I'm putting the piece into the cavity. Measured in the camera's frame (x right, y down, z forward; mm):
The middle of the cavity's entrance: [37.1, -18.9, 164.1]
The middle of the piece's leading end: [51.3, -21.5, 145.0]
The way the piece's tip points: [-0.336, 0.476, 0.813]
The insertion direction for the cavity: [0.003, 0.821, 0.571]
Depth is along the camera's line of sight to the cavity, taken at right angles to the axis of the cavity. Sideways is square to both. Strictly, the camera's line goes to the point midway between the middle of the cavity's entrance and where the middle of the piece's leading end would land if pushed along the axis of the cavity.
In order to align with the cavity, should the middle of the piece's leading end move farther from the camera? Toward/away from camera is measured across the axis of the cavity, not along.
Yes
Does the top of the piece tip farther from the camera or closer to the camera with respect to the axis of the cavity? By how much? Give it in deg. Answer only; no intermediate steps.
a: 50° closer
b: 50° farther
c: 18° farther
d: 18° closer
d
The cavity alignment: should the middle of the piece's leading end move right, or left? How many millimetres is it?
Left, 17.9 mm
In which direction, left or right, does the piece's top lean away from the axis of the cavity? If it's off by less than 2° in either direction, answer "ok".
Right
